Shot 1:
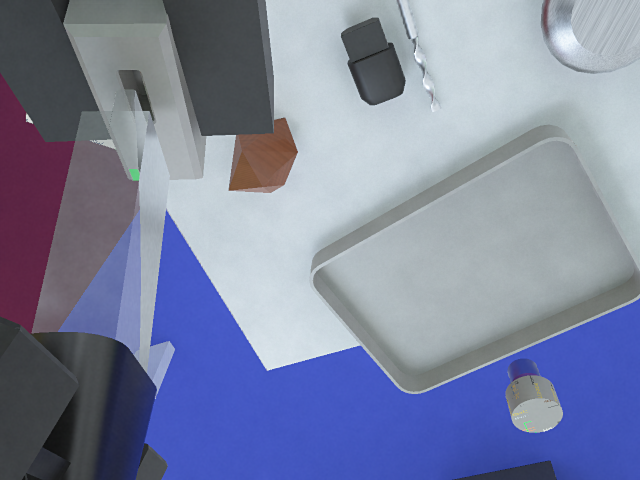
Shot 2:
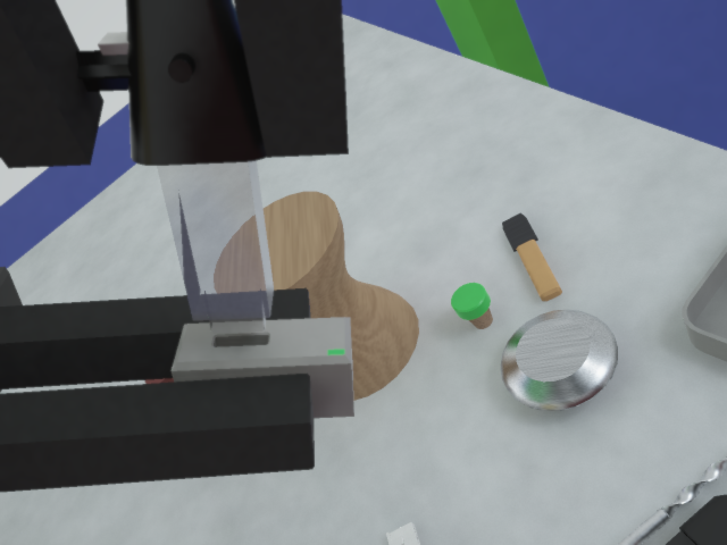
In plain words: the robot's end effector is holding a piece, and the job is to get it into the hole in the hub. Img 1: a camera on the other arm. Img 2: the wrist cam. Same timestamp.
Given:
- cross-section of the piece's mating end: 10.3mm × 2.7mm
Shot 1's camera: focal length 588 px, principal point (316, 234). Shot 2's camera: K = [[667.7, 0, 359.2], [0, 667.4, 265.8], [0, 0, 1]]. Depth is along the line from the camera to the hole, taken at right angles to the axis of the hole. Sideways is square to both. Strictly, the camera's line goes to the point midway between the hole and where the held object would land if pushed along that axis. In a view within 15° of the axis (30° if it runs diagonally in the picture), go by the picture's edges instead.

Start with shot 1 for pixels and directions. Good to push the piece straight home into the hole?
Yes. It's lined up and straight, so slide it straight in.
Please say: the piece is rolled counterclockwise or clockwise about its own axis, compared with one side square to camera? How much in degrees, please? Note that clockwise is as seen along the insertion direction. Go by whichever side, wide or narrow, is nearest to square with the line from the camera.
Counterclockwise, 19°
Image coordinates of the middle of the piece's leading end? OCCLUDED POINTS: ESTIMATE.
(134, 113)
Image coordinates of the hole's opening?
(137, 98)
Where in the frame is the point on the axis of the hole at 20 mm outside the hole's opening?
(118, 212)
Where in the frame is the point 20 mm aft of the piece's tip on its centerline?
(115, 231)
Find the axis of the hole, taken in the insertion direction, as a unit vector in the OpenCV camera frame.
[-0.03, -0.86, 0.51]
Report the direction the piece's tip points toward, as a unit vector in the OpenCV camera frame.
[-0.03, -0.86, 0.51]
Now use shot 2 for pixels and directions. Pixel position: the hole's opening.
(241, 339)
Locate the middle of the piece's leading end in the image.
(238, 328)
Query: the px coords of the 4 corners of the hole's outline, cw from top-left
(214, 335), (268, 333), (267, 343), (212, 346)
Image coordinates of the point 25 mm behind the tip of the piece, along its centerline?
(218, 217)
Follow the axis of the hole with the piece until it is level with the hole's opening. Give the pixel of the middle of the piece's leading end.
(241, 339)
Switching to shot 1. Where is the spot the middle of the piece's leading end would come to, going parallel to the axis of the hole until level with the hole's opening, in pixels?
(137, 98)
